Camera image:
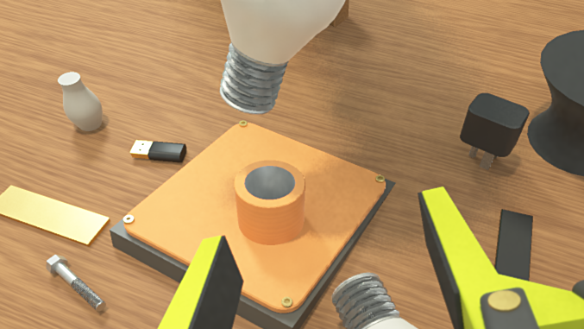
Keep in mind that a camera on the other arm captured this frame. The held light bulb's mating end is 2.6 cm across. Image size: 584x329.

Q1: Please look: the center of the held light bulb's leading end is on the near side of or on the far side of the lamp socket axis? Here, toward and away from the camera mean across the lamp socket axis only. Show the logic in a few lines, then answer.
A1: Leading end at (246, 98), lamp socket at (269, 182)
Gap along the axis ≈ 45.4 mm
Pushed straight in, it lands at (252, 175)
Its miss has a component of 7.8 px to the far side
Scale that way ≈ 1.28 px/mm
Offset = 7.8 / 1.28 = 6.1 mm
So: Far side
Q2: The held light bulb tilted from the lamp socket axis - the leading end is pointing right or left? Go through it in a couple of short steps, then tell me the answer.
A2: Leading end at (246, 98)
30 mm back along its center line: (263, 36)
If it were straight, that would be at (242, 33)
The difference has a component of 21.2 px right
At about 2.46 px/mm, that's 21.2 / 2.46 = 8.6 mm
Its back end leans asin(8.6 / 30) = 17° that way, so its leading end points left
So: Left
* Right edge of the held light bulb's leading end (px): (271, 104)
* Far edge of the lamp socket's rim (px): (268, 165)
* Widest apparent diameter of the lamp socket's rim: 51 px
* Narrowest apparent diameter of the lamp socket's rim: 34 px
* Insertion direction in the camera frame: [-0.04, 0.65, 0.76]
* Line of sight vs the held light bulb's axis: 58 deg
